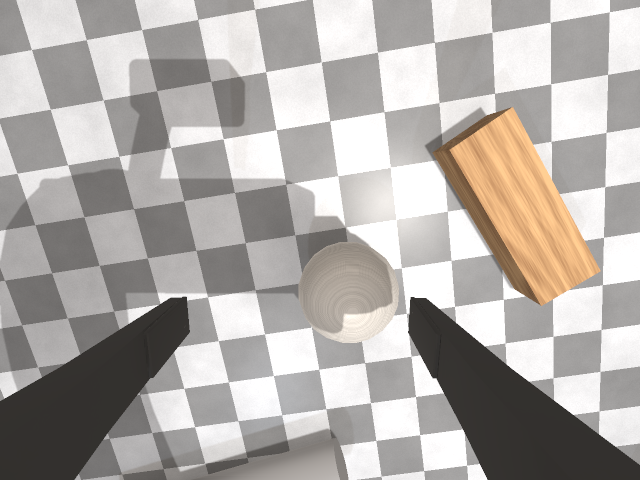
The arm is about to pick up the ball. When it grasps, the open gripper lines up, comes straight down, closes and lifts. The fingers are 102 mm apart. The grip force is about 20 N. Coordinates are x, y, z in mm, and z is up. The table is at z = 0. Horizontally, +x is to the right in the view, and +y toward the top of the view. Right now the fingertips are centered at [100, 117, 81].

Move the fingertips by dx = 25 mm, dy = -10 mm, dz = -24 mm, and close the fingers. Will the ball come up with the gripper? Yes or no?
No

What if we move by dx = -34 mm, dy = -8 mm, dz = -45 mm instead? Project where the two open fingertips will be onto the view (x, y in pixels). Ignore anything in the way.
[162, 293] and [331, 294]

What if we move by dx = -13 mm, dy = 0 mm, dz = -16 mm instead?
[175, 300] and [375, 300]

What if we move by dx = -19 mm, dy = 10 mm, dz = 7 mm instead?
[136, 299] and [370, 299]
